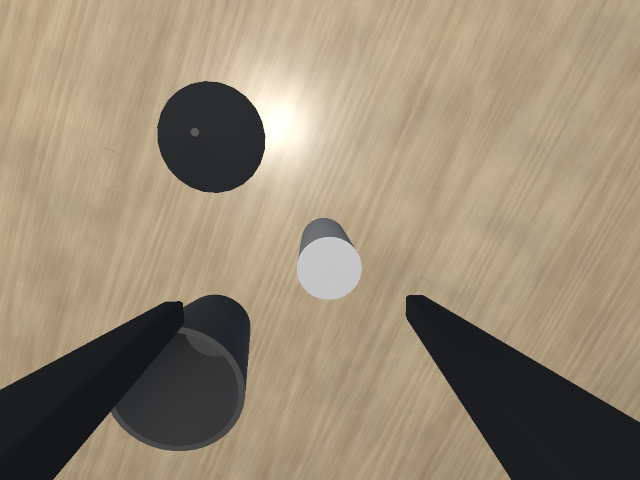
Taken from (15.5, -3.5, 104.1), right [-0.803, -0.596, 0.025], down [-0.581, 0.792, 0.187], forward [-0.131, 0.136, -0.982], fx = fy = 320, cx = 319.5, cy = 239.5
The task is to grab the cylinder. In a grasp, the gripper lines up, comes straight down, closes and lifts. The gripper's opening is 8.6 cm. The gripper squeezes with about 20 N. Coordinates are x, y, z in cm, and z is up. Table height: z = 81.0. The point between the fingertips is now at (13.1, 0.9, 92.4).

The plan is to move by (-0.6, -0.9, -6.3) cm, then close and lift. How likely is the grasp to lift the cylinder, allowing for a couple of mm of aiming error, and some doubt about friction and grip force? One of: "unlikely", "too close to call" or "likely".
likely
